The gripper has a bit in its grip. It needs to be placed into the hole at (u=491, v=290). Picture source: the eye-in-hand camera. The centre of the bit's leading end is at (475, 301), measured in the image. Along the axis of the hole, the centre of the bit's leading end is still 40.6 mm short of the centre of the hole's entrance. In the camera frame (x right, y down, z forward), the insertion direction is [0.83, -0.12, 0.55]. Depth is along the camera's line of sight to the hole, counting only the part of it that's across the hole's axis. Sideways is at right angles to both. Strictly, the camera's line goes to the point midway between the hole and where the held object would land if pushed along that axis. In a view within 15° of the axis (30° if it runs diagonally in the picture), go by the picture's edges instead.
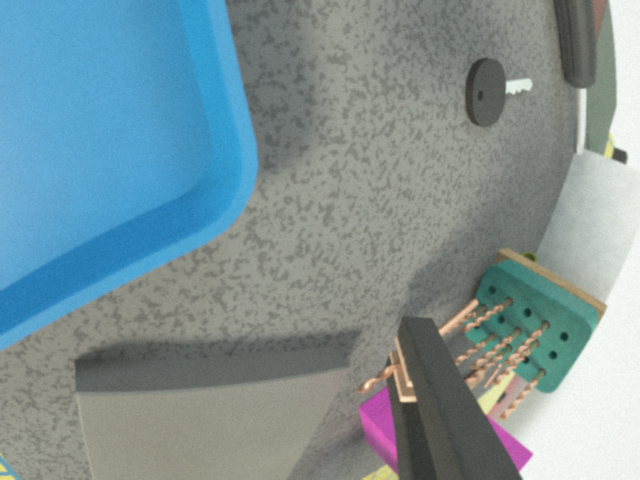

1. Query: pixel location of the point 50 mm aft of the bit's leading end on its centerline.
(388, 371)
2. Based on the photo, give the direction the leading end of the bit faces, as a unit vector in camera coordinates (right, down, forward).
[0.83, -0.38, 0.41]
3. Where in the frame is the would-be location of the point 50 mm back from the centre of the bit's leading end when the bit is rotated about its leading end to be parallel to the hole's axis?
(394, 341)
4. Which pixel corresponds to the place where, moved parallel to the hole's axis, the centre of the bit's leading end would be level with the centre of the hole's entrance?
(512, 280)
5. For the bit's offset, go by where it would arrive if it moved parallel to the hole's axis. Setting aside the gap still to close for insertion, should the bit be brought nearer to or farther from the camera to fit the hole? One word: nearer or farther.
farther
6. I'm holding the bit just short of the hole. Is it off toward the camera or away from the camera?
It's off toward the camera.
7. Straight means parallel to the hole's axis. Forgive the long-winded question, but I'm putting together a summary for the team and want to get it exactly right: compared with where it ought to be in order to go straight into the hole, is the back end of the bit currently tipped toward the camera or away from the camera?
Away
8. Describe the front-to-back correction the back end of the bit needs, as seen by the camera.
Leaning toward the camera
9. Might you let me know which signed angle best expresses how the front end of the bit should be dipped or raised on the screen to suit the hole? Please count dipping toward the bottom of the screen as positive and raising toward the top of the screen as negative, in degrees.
+10°
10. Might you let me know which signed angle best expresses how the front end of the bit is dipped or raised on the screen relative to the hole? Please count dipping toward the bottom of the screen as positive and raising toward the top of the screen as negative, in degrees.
-10°
